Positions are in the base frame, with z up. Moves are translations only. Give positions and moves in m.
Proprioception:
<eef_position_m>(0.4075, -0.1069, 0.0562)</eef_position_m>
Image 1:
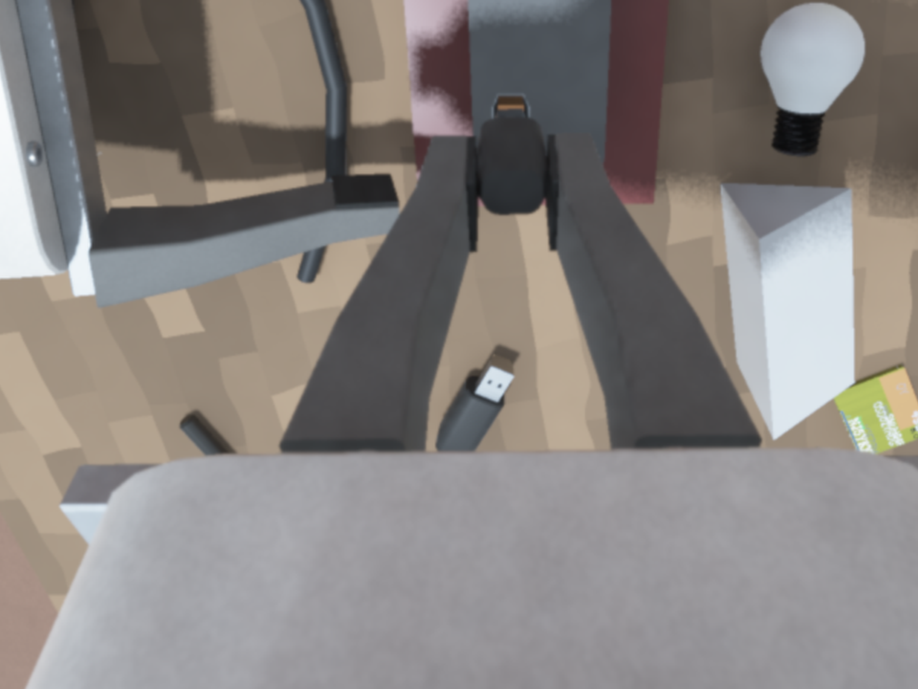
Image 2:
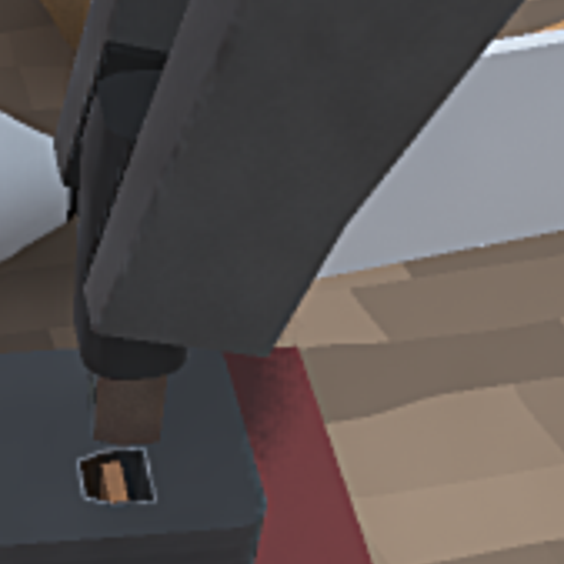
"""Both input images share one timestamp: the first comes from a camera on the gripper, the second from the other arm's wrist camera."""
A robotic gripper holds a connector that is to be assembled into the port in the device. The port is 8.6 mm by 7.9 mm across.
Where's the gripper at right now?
(0.4075, -0.1069, 0.0562)
